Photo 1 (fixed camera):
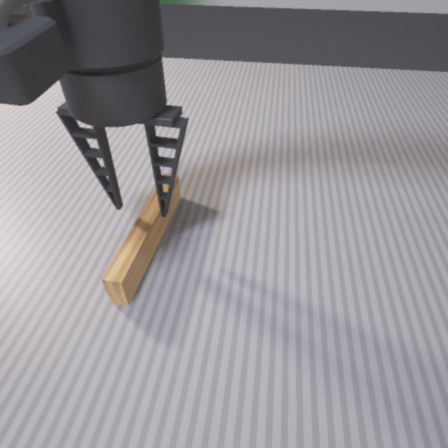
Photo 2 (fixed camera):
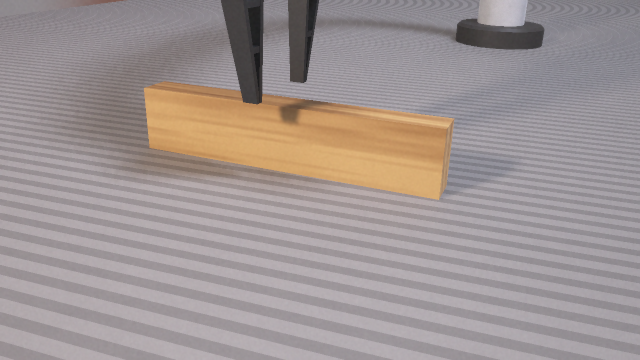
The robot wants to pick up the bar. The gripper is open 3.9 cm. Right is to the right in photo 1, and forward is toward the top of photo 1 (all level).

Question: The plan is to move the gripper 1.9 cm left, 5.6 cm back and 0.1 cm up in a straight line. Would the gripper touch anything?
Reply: No
